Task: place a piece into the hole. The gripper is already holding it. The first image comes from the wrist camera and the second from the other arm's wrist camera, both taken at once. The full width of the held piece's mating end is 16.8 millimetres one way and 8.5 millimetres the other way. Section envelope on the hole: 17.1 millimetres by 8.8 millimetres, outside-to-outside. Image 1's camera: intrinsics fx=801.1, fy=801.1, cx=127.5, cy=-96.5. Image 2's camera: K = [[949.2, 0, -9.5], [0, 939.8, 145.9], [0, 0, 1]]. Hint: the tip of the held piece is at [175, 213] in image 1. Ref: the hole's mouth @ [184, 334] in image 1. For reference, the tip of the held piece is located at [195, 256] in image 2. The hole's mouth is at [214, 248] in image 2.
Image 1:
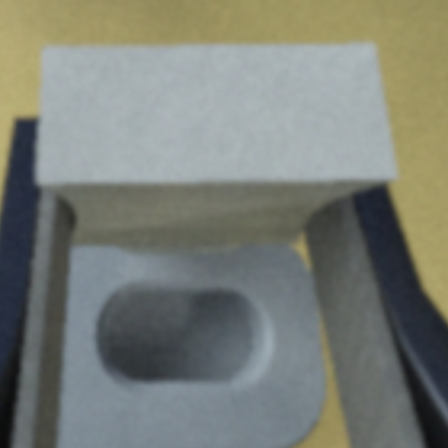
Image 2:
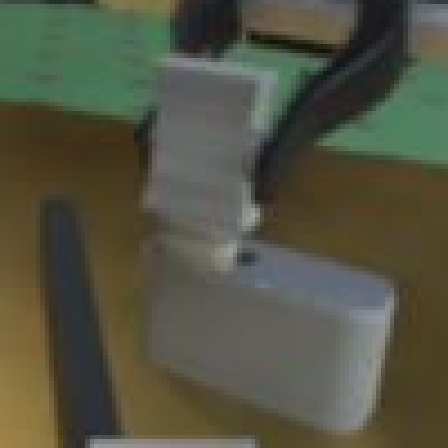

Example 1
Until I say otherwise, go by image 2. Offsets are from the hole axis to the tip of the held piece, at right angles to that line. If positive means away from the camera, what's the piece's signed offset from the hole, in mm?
-11.1 mm
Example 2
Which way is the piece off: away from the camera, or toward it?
toward
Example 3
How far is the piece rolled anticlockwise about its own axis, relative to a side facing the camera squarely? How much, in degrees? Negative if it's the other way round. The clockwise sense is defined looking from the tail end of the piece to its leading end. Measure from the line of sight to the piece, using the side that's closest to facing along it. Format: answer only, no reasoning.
-23
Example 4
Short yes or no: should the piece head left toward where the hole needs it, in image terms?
No
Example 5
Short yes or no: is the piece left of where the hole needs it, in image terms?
Yes
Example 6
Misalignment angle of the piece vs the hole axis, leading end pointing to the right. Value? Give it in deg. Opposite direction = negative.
1
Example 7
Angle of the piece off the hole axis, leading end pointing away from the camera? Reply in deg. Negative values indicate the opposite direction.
0
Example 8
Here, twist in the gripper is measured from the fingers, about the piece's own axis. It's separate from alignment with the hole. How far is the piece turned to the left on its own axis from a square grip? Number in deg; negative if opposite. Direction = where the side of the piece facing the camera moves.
0
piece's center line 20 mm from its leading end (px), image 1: [188, 176]
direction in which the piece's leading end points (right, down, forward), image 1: [-0.01, 0.50, 0.87]
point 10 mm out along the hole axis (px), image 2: [219, 207]
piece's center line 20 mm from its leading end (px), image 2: [204, 168]
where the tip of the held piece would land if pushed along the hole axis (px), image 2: [194, 267]
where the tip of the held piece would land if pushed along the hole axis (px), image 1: [174, 216]
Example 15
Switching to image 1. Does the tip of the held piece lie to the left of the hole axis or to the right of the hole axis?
left
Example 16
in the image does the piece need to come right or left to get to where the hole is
right
